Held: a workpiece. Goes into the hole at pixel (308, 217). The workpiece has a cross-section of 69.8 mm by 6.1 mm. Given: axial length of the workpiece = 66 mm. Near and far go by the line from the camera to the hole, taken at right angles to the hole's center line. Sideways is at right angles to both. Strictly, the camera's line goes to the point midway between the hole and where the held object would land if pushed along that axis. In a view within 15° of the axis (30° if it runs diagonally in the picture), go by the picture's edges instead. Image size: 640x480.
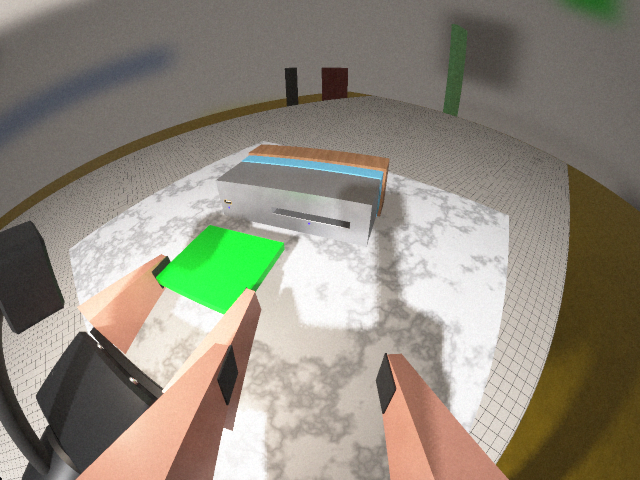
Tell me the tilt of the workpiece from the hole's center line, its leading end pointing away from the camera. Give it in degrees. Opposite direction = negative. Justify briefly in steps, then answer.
If it were straight, the workpiece would be seen about 54° from end-on
It's seen about 52° from end-on
Its rear end leans 54 - 52 = 2° closer to the camera, so its leading end points farther from the camera
Final answer: 2

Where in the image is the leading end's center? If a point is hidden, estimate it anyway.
(244, 236)

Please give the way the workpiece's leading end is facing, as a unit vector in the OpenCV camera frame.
[0.32, -0.57, 0.76]

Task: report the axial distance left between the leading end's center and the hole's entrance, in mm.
42.0 mm

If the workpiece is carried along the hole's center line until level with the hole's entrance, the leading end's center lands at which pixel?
(270, 207)

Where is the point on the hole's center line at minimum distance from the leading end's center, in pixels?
(287, 249)
